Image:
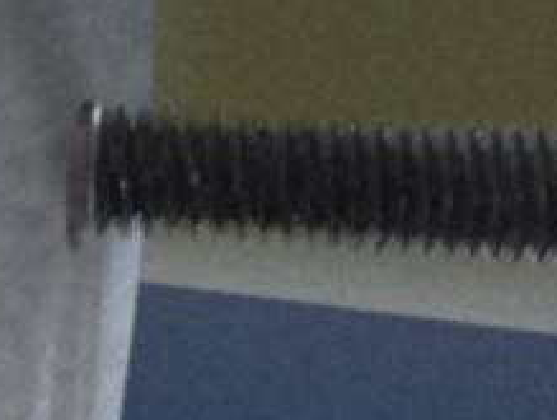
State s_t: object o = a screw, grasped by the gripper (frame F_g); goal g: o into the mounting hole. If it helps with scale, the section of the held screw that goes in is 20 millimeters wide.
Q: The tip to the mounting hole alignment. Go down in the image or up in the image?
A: down
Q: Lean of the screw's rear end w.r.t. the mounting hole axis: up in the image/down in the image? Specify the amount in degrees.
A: up, 2 degrees
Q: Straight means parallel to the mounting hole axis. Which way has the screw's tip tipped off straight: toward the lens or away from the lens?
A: Toward the lens, by 5°.
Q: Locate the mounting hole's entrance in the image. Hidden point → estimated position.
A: (81, 177)
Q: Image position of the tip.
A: (91, 167)
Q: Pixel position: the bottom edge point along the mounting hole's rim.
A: (74, 253)
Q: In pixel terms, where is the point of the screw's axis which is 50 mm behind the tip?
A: (447, 189)
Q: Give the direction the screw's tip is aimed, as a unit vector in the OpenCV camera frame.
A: [-1.00, -0.06, -0.03]
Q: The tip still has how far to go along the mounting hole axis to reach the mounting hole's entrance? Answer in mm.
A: 1 mm
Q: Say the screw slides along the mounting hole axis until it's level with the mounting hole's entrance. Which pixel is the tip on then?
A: (84, 167)
